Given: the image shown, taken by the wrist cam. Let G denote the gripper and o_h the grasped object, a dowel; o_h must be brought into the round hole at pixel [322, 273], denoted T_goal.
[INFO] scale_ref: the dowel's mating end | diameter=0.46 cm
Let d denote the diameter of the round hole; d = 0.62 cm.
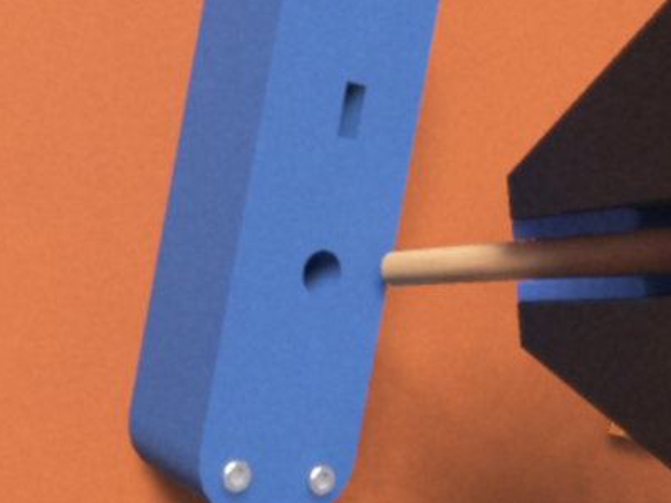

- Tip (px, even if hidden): x=391, y=269
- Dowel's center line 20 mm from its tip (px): x=503, y=261
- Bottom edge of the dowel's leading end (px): x=390, y=281
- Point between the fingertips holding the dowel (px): x=549, y=258
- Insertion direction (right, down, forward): [-0.49, -0.10, 0.87]
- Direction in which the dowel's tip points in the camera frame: [-0.51, 0.08, 0.86]
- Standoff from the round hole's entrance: 1 mm
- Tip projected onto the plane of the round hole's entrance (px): x=385, y=268
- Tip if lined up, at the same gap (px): x=328, y=275
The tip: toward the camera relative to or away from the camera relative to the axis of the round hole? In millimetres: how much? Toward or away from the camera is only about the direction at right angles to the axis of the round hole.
Away, 10 mm
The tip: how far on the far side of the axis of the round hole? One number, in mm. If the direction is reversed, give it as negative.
10
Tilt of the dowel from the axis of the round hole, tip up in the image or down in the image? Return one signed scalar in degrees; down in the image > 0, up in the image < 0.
10
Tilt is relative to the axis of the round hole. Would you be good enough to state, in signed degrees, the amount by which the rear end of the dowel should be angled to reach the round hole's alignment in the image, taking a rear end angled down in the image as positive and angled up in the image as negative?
+10°
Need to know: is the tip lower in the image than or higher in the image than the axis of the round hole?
Higher
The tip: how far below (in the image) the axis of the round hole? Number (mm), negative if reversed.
-2
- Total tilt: 10°
